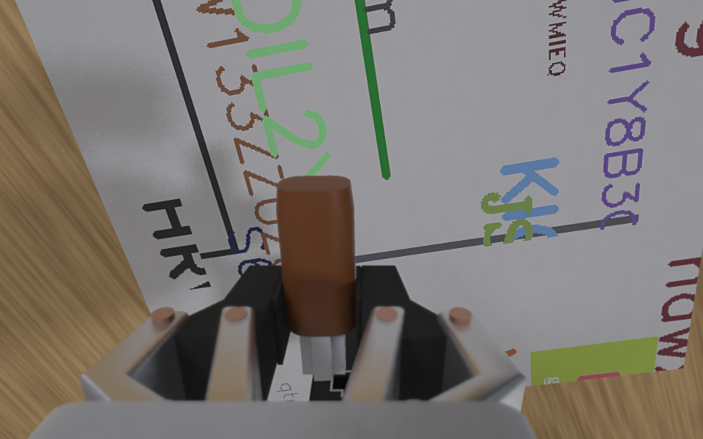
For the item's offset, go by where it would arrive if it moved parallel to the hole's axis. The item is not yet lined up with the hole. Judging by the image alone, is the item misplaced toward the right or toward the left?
Toward the left
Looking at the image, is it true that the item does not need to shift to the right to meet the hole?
No
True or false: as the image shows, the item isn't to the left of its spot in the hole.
False
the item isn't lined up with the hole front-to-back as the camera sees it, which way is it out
forward, toward the camera
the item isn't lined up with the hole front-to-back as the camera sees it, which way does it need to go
back, away from the camera
